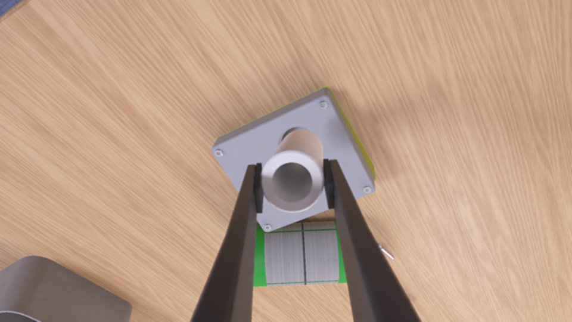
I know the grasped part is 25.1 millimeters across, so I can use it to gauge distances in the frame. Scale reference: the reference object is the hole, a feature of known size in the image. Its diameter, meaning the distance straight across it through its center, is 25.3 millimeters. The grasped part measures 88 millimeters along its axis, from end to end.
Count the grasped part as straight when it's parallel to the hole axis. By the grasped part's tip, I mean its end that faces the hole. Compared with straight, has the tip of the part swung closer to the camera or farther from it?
farther
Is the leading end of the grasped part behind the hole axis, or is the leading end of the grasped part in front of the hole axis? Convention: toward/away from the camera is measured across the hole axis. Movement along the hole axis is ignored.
In front
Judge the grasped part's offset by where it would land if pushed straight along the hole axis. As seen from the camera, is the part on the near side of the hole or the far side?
near
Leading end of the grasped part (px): (301, 150)
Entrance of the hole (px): (298, 144)
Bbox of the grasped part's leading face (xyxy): [280, 129, 322, 170]
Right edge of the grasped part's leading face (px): (322, 154)
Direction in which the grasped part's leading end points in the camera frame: [0.08, -0.17, 0.98]
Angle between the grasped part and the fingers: 19°
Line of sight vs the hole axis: 26°
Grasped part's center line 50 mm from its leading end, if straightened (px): (293, 195)
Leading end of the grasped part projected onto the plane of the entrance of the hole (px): (307, 119)
